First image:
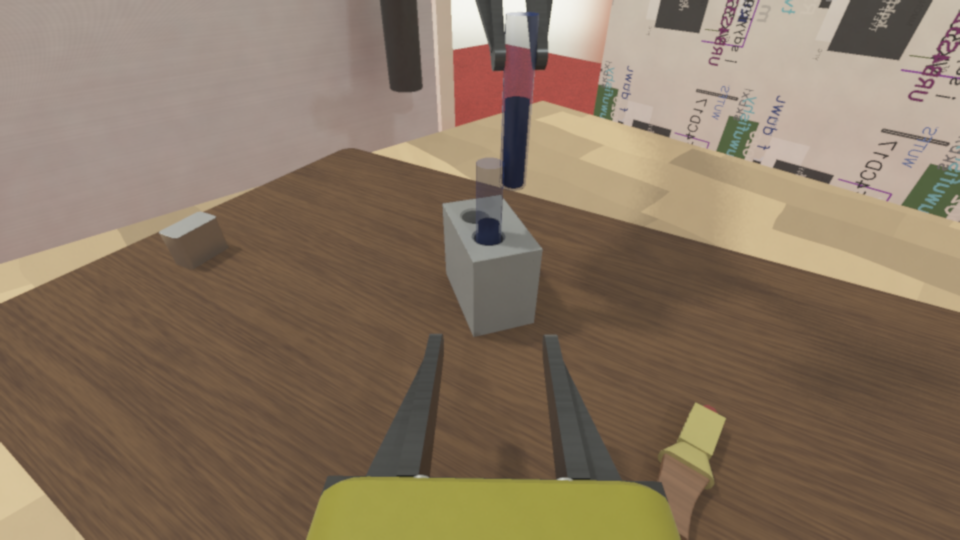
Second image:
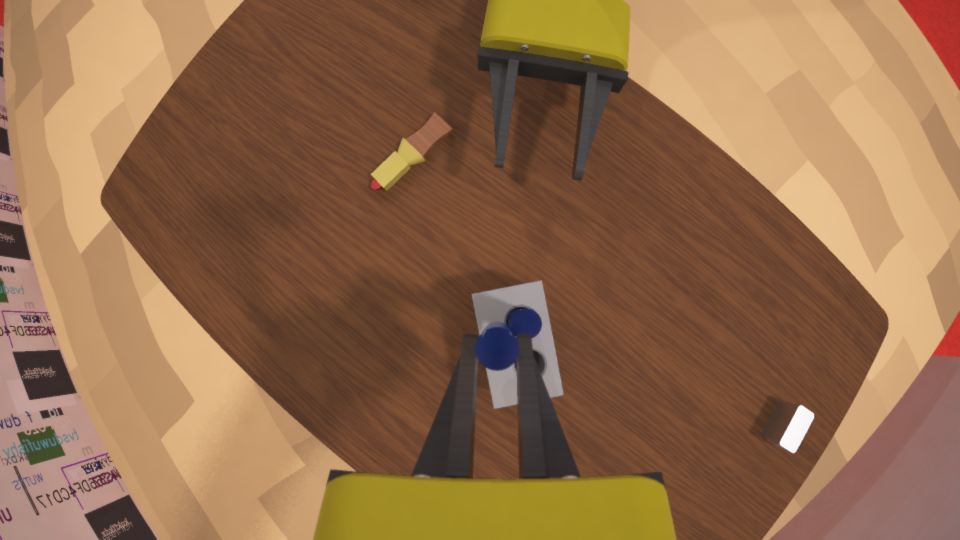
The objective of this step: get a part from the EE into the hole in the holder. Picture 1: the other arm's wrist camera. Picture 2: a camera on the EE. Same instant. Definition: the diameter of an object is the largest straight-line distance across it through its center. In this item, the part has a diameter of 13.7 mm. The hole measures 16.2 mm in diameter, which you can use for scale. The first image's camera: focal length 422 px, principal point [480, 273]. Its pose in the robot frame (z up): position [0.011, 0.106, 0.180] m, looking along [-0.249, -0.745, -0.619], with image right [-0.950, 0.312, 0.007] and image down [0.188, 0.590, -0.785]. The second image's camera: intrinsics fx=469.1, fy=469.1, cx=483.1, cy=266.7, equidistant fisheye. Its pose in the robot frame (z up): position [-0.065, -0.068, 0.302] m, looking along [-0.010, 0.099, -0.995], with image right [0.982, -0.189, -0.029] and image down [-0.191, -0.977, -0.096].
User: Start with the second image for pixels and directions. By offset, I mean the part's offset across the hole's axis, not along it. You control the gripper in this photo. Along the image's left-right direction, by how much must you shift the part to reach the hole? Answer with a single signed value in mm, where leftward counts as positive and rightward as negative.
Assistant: -17.3 mm
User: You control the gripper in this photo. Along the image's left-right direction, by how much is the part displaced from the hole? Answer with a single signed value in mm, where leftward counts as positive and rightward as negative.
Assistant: +17.3 mm
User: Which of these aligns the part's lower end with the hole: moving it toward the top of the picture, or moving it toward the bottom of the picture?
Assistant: down
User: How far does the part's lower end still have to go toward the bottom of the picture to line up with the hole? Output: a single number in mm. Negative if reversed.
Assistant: 16.9
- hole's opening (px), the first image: [475, 215]
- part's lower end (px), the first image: [512, 185]
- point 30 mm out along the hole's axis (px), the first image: [475, 167]
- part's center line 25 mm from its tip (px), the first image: [515, 138]
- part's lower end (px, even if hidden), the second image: [497, 335]
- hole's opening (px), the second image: [529, 364]
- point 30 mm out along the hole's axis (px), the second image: [534, 372]
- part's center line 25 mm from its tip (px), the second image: [497, 339]
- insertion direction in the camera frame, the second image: [0.03, 0.10, 0.99]
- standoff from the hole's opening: 26.5 mm
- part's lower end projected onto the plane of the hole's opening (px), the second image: [497, 333]
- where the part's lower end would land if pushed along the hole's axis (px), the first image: [509, 229]
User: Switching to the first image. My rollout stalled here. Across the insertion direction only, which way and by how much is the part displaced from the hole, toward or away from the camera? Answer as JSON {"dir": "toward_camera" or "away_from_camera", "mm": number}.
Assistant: {"dir": "toward_camera", "mm": 13.9}
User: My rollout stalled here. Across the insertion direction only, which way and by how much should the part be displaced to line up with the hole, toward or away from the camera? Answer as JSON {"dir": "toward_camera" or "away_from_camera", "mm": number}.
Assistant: {"dir": "away_from_camera", "mm": 13.9}
